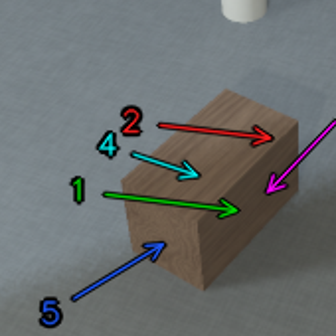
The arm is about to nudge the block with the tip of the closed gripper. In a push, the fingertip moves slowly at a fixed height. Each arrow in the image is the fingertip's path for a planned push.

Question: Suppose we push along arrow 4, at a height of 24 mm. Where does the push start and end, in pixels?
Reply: From (133, 154) to (196, 175)

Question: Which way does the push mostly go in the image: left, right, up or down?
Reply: right

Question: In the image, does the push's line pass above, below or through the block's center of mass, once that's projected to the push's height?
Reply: Through it

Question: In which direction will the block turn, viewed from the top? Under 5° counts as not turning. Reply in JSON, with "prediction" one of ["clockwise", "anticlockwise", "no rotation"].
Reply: {"prediction": "no rotation"}
